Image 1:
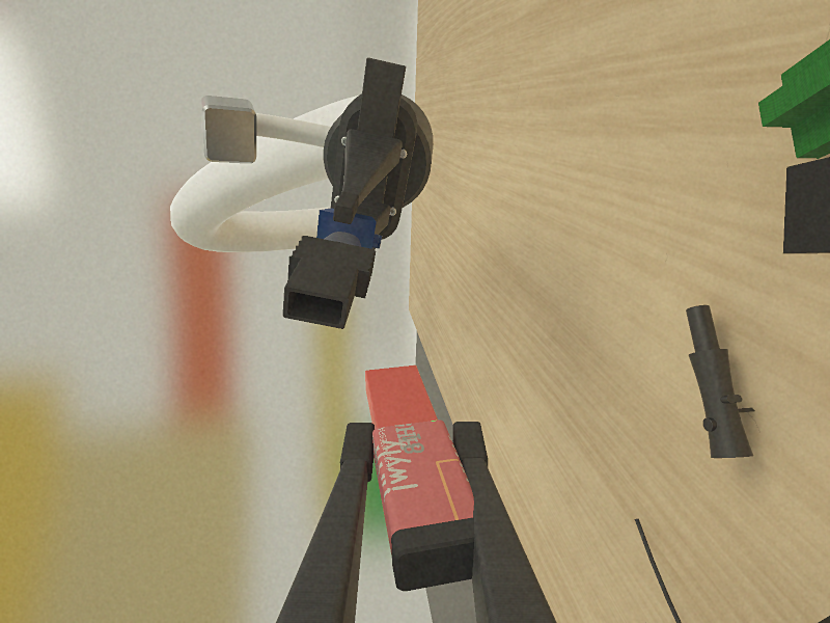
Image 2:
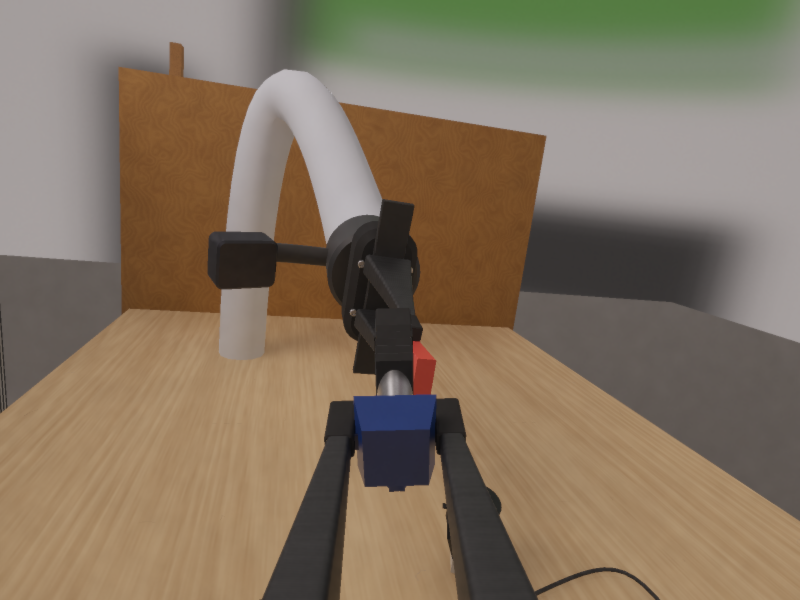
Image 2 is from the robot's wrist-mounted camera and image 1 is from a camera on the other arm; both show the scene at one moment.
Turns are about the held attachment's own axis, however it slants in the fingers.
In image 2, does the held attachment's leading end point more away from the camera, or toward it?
away
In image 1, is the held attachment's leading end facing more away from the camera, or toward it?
toward
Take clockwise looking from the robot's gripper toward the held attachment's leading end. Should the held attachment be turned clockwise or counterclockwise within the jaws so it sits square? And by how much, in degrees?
0 deg
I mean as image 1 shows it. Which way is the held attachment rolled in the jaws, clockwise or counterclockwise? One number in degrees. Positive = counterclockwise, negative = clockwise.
0
